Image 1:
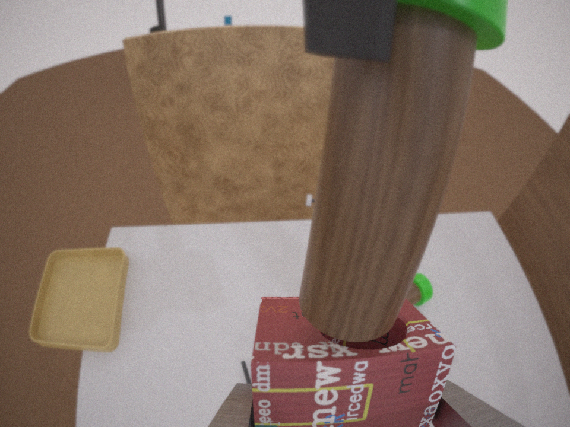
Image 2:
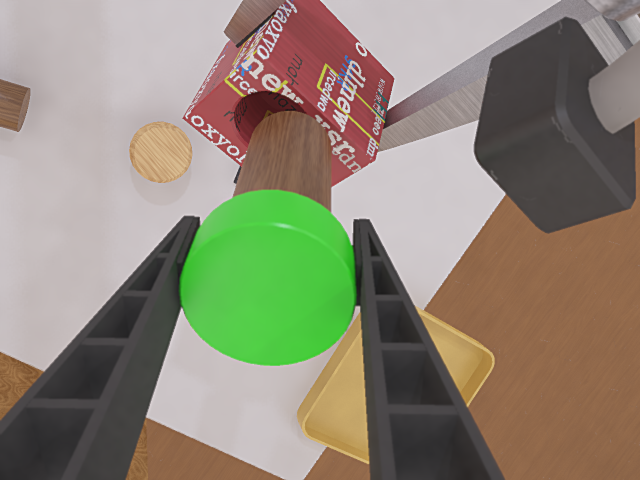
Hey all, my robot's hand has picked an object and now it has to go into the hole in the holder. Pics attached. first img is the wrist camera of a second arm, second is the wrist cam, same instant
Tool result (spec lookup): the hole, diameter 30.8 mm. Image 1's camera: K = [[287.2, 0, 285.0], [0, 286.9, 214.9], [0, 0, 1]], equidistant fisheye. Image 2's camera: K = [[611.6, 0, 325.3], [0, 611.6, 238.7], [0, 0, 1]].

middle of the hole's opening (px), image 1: (363, 324)
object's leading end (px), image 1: (348, 302)
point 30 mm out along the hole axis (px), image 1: (371, 237)
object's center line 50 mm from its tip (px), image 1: (392, 134)
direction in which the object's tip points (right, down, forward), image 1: [-0.10, 0.89, 0.45]
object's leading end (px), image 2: (290, 150)
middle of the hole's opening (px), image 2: (272, 126)
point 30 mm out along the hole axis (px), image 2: (249, 179)
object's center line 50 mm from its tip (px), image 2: (280, 215)
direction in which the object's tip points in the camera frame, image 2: [0.01, -0.51, 0.86]
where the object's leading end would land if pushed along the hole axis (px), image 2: (297, 131)
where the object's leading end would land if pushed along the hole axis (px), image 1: (345, 334)
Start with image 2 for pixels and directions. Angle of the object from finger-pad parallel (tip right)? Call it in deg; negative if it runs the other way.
0
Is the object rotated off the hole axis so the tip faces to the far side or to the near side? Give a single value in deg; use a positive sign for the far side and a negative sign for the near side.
21
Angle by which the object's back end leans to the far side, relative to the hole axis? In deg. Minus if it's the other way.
-21
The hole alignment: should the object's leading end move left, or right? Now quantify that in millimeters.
left, 10 mm
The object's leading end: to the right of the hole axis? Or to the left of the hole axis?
right
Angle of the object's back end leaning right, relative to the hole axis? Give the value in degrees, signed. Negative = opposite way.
4
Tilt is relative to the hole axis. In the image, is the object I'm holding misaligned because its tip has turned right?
No
